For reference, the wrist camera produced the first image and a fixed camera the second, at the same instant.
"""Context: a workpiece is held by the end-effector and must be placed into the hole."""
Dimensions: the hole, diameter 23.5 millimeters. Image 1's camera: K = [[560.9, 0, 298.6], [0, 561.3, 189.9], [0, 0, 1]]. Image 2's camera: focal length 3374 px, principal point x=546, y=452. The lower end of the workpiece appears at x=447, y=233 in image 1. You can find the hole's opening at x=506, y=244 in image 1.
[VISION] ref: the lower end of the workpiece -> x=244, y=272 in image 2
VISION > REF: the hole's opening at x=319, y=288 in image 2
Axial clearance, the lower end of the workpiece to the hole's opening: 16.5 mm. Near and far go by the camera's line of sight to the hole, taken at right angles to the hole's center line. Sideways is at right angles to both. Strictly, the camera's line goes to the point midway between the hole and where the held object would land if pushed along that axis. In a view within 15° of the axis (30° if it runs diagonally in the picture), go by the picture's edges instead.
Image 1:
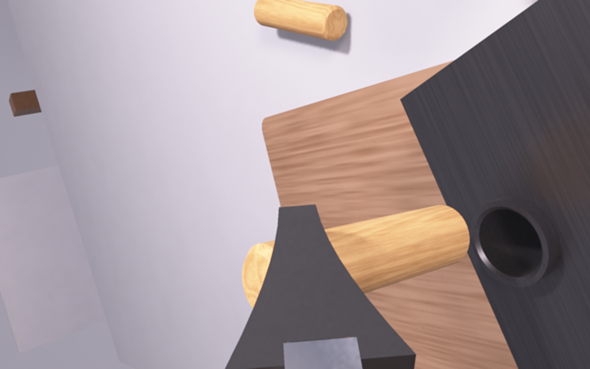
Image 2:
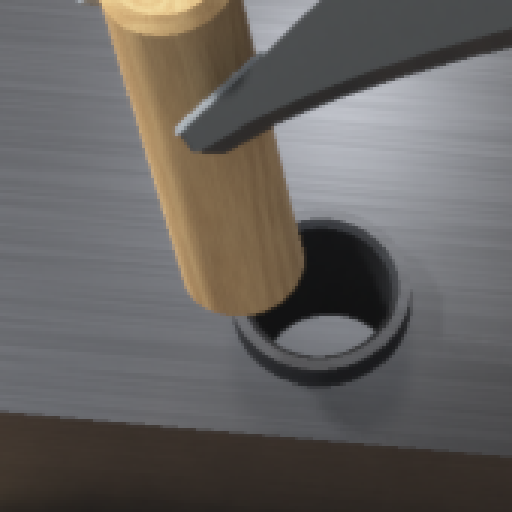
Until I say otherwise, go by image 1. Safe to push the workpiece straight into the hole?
Not yet. Swing the workpiece's back end 5° toward the bottom of the picture and 8° further from the camera, pivoting on its leading end. Shift the workpiece 11 mm toward the bottom of the picture and 5 mm nearer to the camera. Then push it straight in.
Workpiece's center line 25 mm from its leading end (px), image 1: x=395, y=247
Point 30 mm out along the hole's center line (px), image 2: x=311, y=203
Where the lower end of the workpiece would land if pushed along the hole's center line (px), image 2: x=251, y=317
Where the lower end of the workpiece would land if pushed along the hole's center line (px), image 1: x=479, y=219

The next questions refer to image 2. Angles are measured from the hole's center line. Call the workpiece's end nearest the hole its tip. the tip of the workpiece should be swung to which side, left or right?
left

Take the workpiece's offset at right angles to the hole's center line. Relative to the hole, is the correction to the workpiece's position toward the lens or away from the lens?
Away from the lens

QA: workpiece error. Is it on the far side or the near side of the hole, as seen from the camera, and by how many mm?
Near side, 4 mm
